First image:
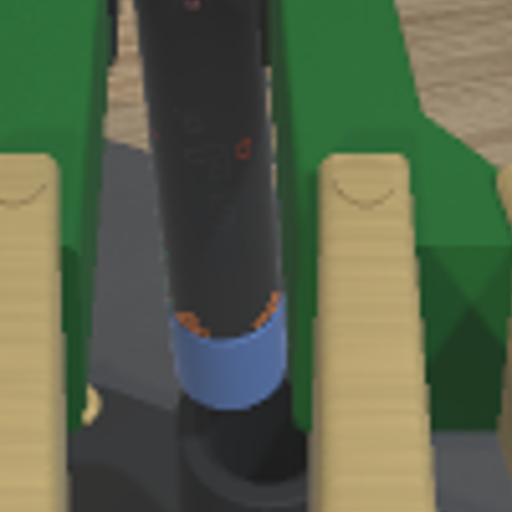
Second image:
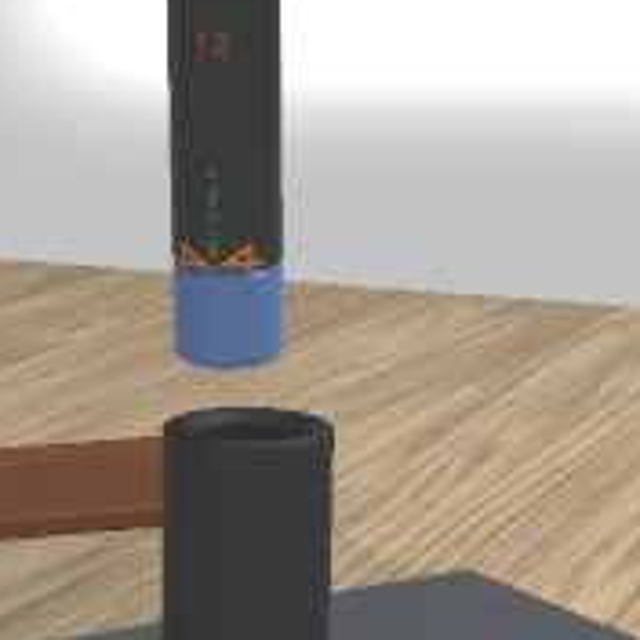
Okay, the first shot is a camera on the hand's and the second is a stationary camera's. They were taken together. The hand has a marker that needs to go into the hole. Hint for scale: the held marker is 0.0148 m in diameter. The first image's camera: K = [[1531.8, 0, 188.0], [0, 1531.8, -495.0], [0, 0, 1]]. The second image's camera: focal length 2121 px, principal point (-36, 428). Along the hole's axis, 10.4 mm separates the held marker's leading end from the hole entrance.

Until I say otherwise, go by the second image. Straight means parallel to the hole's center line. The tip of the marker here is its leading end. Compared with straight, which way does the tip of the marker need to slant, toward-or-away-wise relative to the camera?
Toward the camera
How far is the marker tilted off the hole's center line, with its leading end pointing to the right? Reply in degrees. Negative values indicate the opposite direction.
1
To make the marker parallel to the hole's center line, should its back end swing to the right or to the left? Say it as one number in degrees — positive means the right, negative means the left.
1
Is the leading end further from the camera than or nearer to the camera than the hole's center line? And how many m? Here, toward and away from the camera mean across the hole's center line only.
nearer, 0.004 m
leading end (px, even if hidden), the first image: (231, 362)
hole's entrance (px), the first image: (264, 419)
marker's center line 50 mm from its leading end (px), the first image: (203, 65)
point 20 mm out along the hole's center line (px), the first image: (267, 309)
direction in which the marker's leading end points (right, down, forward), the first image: [0.08, 0.92, 0.39]
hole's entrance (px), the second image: (247, 424)
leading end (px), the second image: (228, 356)
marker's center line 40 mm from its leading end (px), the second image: (224, 59)
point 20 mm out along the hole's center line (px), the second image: (249, 281)
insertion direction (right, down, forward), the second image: [0.02, 0.97, 0.23]
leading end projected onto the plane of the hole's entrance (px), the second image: (227, 430)
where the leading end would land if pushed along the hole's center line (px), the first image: (230, 418)
